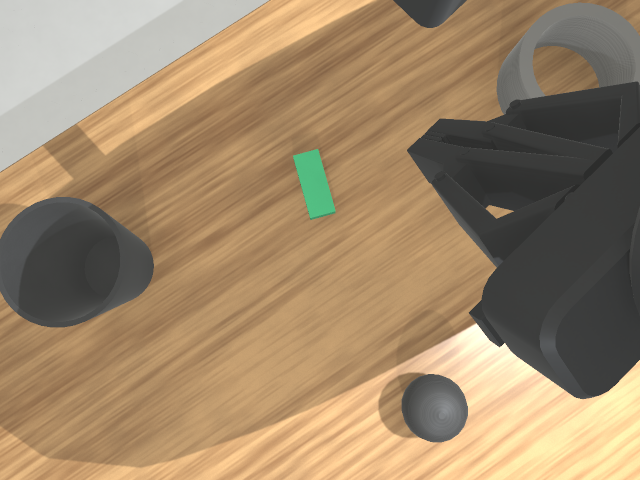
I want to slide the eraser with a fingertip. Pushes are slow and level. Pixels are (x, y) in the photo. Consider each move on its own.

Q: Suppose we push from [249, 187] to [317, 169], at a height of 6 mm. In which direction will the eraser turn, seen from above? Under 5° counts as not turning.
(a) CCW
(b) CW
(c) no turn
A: b

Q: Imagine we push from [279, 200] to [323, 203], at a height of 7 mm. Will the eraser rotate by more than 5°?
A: Yes

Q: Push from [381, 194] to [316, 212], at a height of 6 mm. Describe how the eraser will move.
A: It slides, and turns clockwise by about 45° (seen from above).
